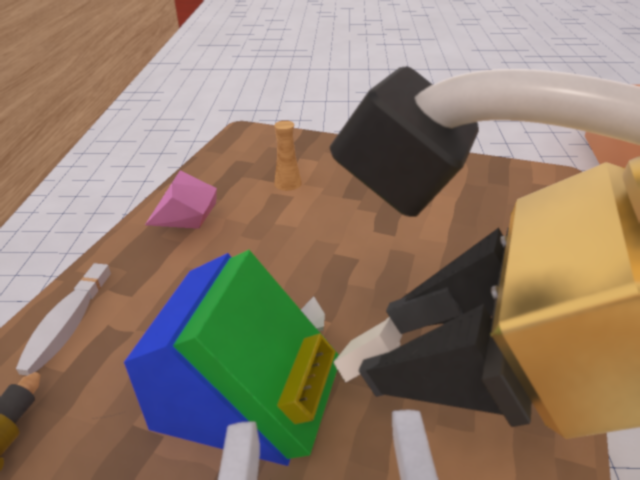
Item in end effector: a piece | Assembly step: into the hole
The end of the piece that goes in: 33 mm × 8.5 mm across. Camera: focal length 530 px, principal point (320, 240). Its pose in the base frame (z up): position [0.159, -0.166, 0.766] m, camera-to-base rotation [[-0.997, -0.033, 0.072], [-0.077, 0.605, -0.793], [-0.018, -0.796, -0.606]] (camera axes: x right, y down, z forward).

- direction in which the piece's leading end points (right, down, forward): [-0.81, 0.53, 0.24]
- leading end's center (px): (348, 360)
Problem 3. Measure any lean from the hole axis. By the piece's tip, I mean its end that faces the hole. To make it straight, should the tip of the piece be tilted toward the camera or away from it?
The tip should be tilted 15° away from the camera.
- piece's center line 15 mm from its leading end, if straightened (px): (379, 351)
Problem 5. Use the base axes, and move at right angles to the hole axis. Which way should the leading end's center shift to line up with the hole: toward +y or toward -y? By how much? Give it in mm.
+y, 1.5 mm
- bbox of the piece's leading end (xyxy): [333, 341, 361, 382]
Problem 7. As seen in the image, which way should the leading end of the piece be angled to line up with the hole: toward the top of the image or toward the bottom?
top
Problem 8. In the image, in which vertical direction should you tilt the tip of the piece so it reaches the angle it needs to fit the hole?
Up
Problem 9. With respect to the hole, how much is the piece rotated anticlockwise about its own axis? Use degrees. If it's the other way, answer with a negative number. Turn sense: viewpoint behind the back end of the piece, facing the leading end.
-27
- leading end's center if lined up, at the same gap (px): (350, 365)
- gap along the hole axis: 17.1 mm
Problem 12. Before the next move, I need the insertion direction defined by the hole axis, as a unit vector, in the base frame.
[0.80, -0.16, -0.58]
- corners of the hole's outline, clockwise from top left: (321, 338), (333, 351), (311, 414), (298, 400)
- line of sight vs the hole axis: 53 deg
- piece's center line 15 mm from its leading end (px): (379, 341)
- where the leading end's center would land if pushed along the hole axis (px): (315, 369)
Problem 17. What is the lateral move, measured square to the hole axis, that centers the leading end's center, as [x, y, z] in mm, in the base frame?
[-0.9, 1.5, -1.6]
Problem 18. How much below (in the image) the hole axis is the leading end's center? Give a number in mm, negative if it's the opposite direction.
-2.4
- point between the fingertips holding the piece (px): (383, 346)
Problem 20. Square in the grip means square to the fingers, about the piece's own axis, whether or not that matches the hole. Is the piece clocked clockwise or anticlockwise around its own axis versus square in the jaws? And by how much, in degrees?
clockwise, 16 deg
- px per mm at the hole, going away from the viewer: 1.5
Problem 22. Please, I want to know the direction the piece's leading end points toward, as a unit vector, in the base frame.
[0.81, 0.19, -0.55]
